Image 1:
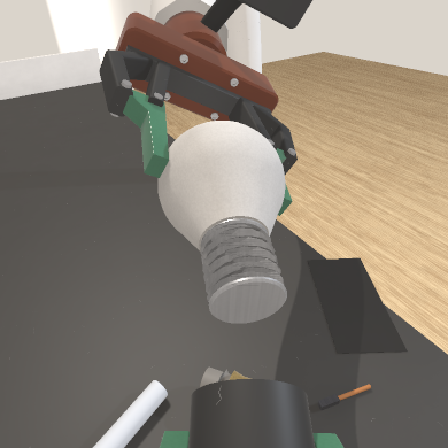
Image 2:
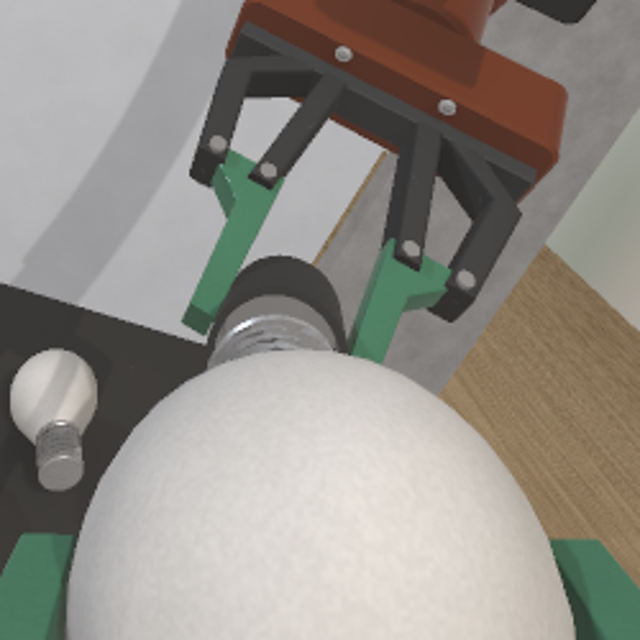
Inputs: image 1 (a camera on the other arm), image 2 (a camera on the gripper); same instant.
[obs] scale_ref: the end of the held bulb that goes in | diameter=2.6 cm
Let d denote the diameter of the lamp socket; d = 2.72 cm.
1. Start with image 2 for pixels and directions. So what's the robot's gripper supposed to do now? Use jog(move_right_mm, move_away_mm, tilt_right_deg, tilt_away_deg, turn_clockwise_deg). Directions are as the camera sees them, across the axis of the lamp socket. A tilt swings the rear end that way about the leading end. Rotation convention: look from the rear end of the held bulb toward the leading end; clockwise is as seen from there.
jog(-0.1, 4.0, -7, -6, 0)
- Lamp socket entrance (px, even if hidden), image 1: (248, 398)
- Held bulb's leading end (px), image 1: (248, 304)
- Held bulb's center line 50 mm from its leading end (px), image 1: (224, 197)
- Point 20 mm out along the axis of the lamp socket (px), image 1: (244, 327)
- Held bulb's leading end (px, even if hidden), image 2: (275, 380)
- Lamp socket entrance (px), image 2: (276, 360)
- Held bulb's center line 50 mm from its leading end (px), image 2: (303, 561)
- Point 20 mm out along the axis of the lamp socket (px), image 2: (273, 391)
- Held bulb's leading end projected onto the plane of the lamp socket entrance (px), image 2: (279, 341)
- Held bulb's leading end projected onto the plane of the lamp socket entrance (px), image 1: (254, 394)
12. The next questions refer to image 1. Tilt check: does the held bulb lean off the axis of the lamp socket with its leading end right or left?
Right
